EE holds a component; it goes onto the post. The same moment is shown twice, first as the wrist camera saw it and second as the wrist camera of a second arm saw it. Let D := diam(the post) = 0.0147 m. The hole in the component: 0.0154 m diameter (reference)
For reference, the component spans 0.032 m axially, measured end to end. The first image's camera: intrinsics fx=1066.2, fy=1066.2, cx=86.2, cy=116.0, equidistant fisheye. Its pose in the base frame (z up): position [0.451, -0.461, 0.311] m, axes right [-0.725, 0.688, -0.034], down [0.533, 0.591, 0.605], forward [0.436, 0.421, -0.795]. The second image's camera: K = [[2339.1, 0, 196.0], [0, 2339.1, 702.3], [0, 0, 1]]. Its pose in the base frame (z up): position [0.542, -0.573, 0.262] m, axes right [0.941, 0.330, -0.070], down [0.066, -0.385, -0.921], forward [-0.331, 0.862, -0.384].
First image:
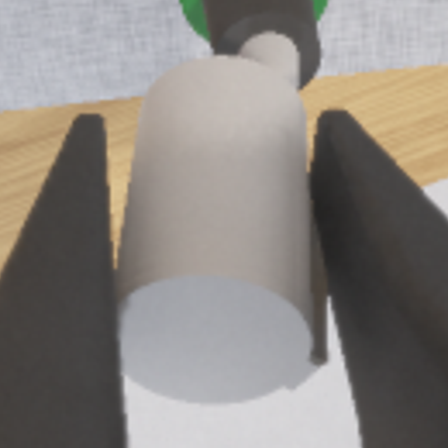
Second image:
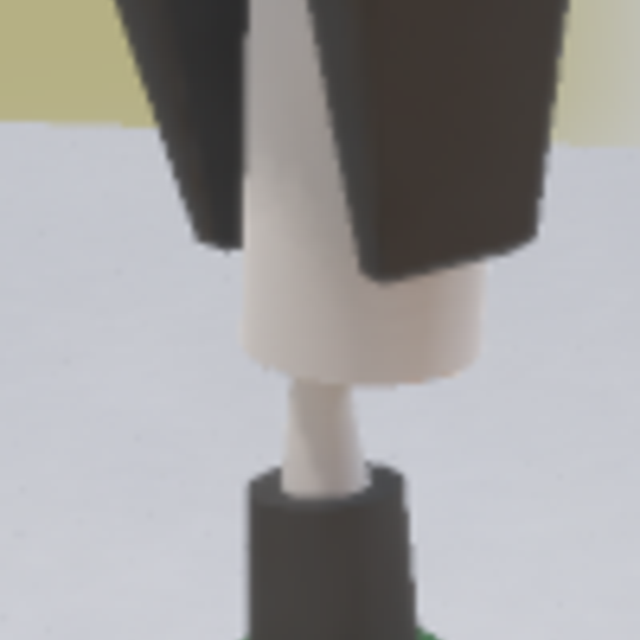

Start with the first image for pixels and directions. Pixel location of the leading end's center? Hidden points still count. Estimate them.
(223, 122)
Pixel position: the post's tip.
(277, 109)
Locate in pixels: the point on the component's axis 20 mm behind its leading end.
(214, 252)
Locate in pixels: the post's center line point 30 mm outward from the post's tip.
(310, 304)
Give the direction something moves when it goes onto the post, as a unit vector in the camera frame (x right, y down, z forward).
[0.03, -0.61, 0.80]
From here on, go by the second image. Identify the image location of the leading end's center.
(361, 347)
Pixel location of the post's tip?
(318, 361)
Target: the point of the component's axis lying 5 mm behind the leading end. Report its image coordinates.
(364, 285)
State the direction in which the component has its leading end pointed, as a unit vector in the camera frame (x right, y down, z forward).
[-0.01, 0.89, 0.45]
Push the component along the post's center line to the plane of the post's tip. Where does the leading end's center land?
(362, 376)
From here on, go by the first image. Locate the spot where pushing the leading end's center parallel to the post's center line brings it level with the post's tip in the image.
(221, 110)
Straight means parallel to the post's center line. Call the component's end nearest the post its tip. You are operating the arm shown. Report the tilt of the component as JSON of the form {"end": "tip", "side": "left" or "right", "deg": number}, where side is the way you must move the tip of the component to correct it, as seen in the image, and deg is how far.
{"end": "tip", "side": "left", "deg": 6}
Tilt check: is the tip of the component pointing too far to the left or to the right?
right
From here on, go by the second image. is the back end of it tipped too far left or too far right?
right
